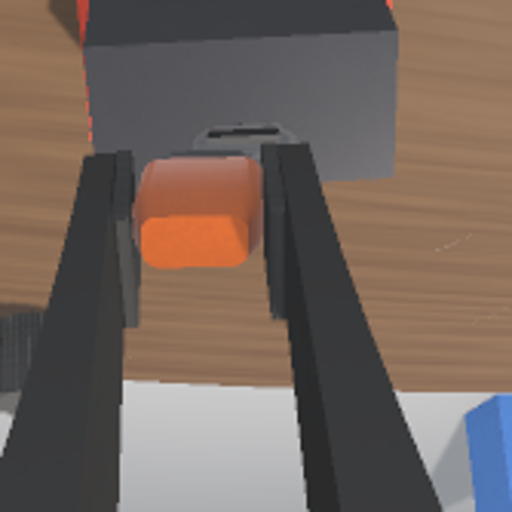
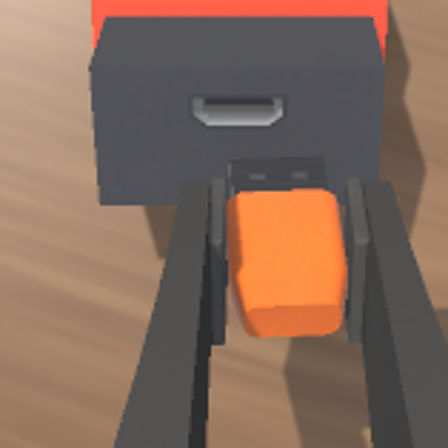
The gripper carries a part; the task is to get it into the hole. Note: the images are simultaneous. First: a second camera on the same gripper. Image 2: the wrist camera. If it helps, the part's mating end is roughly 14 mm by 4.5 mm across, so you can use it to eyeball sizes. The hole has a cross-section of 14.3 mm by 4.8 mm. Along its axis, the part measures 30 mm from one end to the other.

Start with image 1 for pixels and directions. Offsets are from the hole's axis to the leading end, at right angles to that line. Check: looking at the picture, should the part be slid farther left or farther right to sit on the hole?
Farther right

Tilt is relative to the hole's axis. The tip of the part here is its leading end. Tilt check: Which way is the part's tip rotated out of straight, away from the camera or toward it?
The tip is rotated 13° away from the camera.

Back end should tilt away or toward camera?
away

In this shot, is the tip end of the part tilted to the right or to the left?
It's tilted to the right.

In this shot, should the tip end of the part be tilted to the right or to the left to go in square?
It should be tilted to the left.

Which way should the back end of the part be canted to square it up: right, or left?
It should be canted right.

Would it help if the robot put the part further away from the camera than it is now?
Yes
